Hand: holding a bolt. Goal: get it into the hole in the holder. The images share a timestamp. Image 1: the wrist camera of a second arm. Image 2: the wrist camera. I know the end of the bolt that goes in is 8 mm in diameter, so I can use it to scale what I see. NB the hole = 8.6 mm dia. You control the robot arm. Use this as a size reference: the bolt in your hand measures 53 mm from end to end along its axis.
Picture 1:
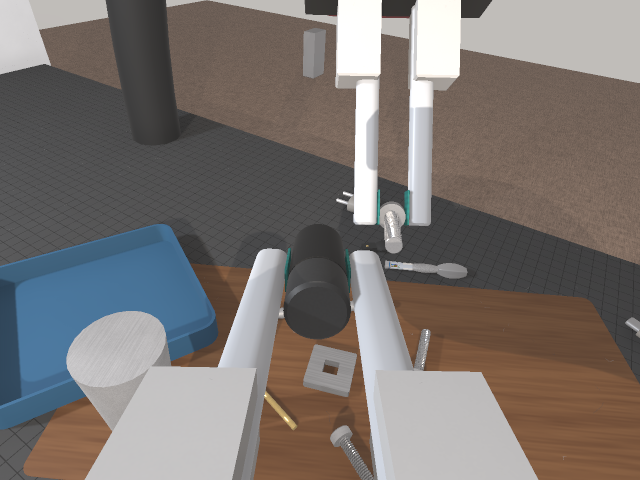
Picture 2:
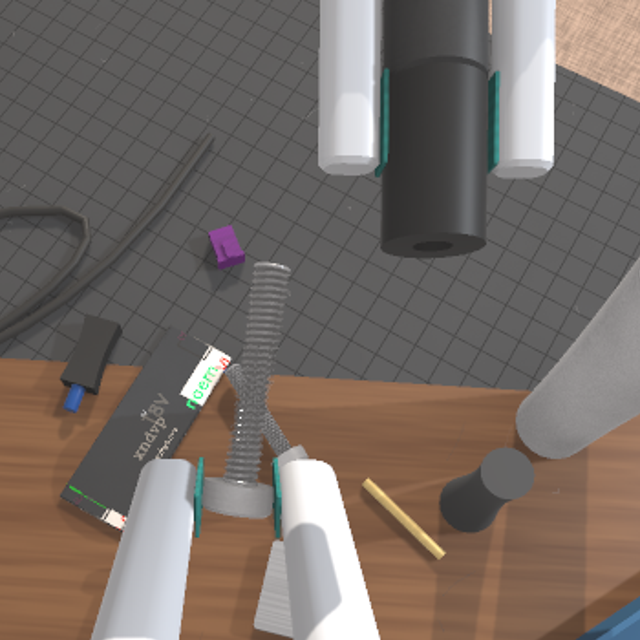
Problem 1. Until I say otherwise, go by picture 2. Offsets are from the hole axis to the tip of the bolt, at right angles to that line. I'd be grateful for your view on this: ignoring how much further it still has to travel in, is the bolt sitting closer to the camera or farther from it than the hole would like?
closer

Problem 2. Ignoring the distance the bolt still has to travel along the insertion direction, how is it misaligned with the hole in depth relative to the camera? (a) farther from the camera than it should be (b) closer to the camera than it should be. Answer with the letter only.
b

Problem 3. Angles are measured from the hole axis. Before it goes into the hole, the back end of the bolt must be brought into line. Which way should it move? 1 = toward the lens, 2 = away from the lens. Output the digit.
1

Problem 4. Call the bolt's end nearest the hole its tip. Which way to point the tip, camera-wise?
Away from the camera.

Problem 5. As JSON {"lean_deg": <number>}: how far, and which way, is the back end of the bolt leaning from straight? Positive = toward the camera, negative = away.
{"lean_deg": -1.6}

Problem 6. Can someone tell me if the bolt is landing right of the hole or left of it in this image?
It's landing left of it.

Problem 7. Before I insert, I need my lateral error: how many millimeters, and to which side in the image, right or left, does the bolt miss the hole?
33.4 mm, left

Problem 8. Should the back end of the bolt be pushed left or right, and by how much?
Right, 8.2°

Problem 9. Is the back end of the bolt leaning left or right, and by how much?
Left, 8.2°
